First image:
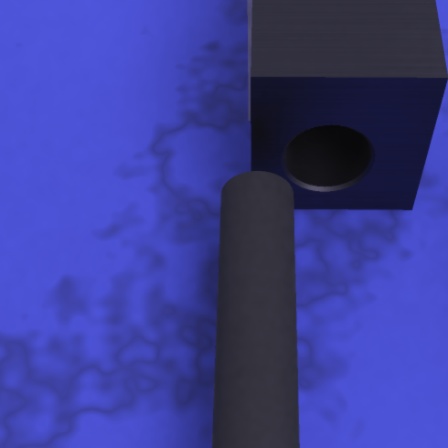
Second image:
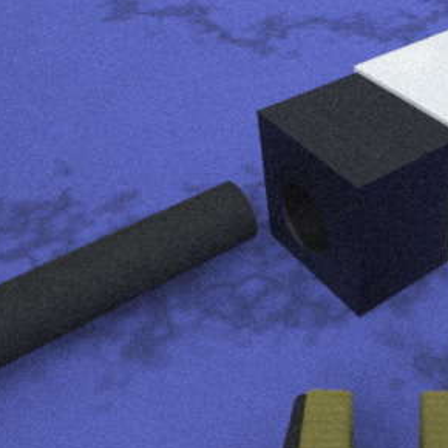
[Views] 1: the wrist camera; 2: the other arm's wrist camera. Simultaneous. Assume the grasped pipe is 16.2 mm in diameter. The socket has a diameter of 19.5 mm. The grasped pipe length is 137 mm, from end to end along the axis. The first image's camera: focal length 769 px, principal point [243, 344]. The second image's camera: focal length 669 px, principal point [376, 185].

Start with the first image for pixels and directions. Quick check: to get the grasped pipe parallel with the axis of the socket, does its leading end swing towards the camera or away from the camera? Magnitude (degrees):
0.6° away
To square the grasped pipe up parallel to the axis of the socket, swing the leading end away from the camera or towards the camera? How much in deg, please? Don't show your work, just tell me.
0.6° away
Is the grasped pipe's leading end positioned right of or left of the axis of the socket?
Left
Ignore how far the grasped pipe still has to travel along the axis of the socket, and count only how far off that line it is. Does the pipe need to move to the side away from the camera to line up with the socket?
No
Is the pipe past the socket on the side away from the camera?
Yes
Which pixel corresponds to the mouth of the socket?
[327, 159]
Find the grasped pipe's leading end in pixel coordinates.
[257, 196]
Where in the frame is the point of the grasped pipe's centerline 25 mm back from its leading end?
[256, 289]
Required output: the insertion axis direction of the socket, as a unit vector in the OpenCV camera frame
[0.02, -0.86, 0.50]
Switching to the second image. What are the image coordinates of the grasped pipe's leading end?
[240, 209]
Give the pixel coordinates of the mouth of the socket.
[303, 219]
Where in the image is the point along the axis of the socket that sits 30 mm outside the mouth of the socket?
[193, 274]
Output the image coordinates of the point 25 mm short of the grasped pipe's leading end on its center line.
[149, 253]
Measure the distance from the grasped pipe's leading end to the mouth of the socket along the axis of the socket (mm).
8.7
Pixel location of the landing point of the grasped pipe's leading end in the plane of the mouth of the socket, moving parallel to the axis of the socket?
[269, 195]
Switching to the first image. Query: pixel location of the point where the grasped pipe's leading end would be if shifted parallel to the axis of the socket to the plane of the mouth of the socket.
[257, 166]
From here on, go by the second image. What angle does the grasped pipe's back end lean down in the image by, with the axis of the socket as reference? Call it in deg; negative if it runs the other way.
0.7
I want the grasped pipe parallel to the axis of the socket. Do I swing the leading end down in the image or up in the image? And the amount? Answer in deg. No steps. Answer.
0.7° down
